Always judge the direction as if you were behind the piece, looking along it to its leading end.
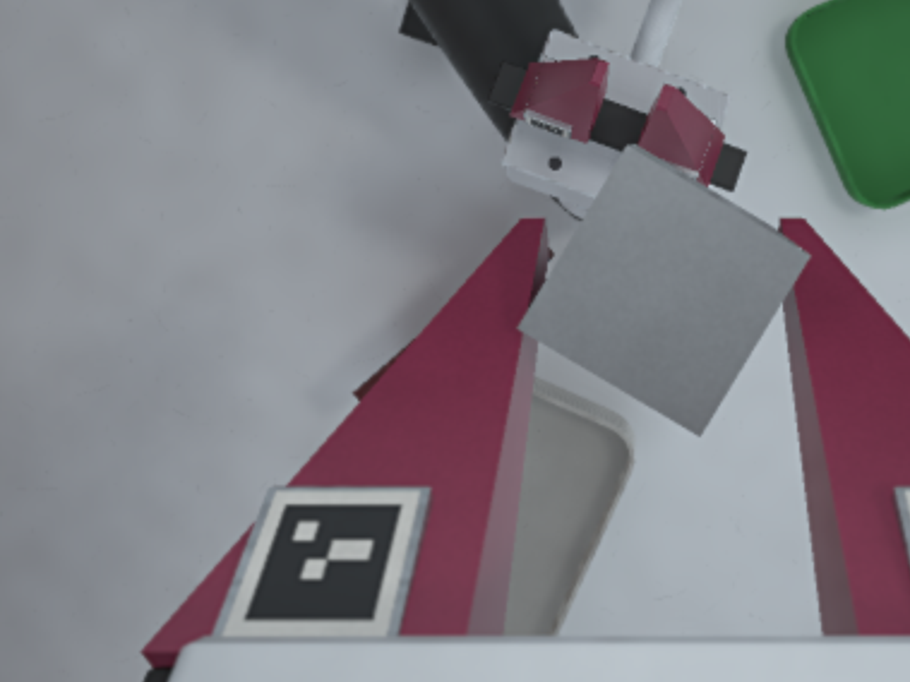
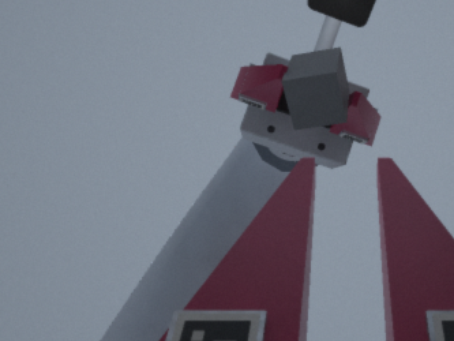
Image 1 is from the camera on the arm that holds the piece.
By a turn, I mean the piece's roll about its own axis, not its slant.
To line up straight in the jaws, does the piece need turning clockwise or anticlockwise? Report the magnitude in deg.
31.0° anticlockwise
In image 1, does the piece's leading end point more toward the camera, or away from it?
away
